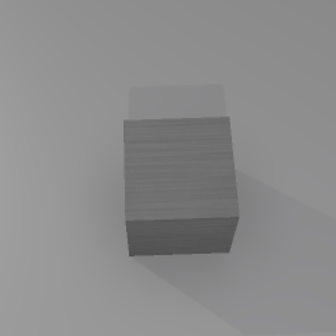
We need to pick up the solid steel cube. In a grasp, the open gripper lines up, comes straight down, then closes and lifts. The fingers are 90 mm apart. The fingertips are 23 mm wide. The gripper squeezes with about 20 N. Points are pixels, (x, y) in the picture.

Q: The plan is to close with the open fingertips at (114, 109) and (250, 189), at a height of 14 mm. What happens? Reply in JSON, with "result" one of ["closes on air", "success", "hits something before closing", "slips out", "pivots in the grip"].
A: {"result": "slips out"}
